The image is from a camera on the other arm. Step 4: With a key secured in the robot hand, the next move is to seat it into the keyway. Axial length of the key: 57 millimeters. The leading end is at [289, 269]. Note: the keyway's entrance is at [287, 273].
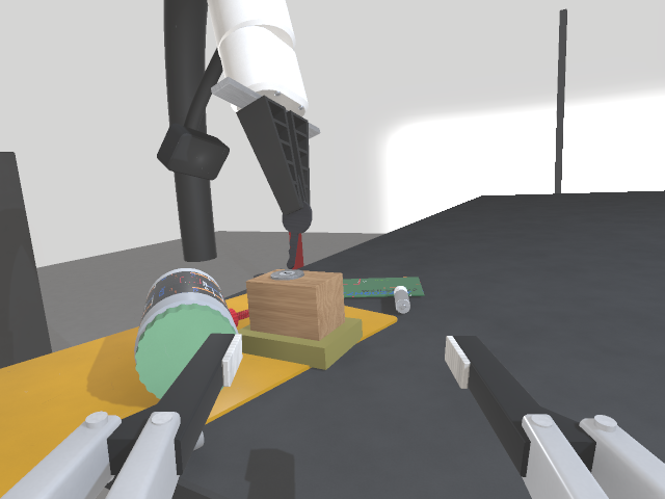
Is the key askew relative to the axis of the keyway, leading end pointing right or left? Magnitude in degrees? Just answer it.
12.4° left
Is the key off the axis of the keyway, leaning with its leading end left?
yes
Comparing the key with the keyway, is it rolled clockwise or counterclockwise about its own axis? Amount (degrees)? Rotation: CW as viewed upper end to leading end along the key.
Unclear from this view: somewhere between 21.0° clockwise and 39.0° counterclockwise. A closer look or another angle would help.
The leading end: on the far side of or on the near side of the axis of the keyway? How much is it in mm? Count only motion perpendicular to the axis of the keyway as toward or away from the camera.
Hard to tell from this view: somewhere between 1 mm to the near side and 15 mm to the far side. A closer look or another angle would help.
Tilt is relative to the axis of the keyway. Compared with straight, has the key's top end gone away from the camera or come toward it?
Away
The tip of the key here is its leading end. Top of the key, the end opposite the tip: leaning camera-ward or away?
Away
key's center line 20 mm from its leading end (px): [293, 245]
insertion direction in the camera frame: [0.06, 0.98, 0.17]
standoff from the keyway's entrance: 2 mm
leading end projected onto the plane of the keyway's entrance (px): [290, 271]
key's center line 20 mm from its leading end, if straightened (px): [287, 245]
